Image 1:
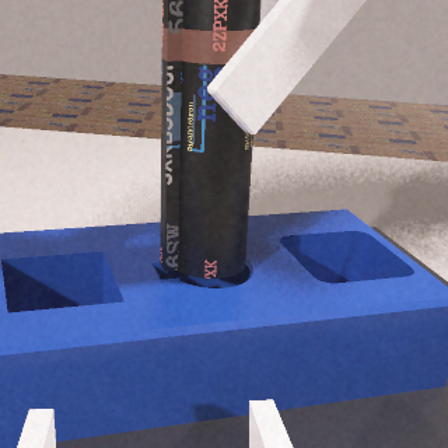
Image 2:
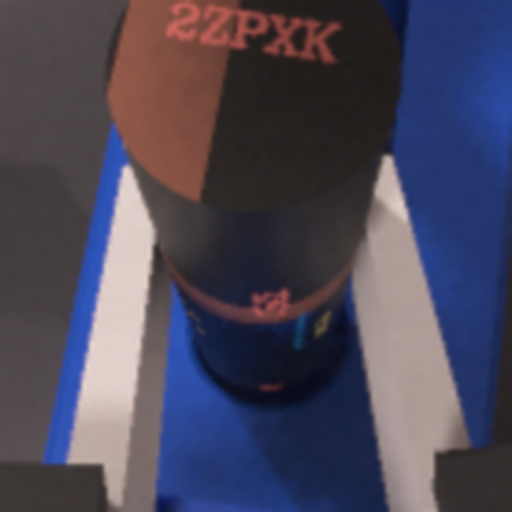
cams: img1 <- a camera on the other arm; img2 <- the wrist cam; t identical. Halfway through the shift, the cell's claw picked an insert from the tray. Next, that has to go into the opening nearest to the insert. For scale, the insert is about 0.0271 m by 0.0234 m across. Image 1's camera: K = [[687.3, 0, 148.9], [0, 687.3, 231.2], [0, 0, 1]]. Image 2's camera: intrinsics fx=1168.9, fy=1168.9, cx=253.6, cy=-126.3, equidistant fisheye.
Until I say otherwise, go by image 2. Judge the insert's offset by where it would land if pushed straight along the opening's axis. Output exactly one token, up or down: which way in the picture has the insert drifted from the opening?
up
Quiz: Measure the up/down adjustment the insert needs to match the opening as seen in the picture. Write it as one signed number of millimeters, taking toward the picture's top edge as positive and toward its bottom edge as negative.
-1 mm
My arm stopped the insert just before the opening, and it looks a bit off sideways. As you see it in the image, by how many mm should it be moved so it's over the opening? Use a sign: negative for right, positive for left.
-1 mm
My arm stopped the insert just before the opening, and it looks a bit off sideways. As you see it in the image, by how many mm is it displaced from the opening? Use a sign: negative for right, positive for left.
+1 mm
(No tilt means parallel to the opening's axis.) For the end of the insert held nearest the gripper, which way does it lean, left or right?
right
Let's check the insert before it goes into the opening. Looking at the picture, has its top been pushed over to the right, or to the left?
Right
